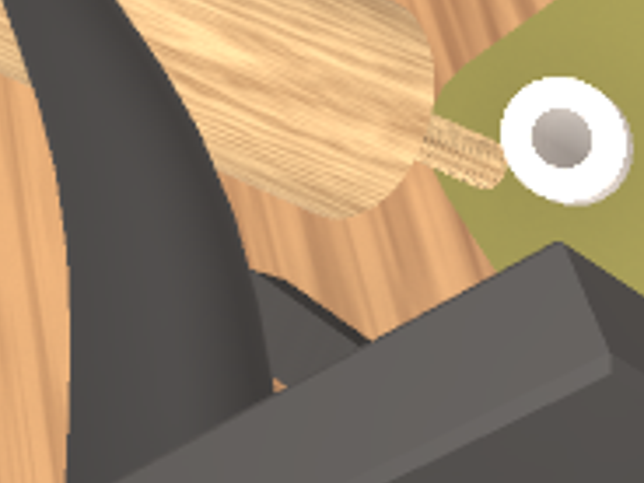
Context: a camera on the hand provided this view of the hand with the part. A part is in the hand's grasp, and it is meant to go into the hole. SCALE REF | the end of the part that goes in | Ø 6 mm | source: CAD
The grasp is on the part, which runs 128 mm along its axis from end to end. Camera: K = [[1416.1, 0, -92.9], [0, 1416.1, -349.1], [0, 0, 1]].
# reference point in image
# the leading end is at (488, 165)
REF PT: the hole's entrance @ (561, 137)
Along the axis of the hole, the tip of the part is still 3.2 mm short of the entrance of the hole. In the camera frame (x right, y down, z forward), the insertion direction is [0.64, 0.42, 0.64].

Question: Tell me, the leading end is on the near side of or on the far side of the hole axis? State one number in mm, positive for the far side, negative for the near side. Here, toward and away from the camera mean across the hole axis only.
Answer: 5
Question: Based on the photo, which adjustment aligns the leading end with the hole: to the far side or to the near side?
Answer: near side
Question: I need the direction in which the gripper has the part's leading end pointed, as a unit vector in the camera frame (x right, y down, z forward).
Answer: [0.86, 0.43, 0.28]
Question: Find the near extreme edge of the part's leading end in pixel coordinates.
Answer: (505, 175)
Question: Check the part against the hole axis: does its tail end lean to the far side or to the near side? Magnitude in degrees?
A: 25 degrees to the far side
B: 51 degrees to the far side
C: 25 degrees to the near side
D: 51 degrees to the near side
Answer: A
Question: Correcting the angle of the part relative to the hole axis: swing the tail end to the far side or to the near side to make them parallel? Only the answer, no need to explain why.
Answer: near side
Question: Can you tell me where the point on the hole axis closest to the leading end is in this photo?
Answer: (552, 132)
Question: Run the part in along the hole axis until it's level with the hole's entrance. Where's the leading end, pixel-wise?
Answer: (498, 170)
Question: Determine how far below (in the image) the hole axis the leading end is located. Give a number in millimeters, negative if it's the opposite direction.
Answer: 7
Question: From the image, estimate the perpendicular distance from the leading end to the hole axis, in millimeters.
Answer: 9
